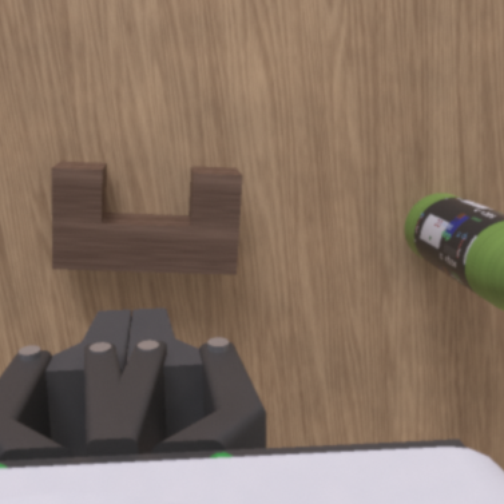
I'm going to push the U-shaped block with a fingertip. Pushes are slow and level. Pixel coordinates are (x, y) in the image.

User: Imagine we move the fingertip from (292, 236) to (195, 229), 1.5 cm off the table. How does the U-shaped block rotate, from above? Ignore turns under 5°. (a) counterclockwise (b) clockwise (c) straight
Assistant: c
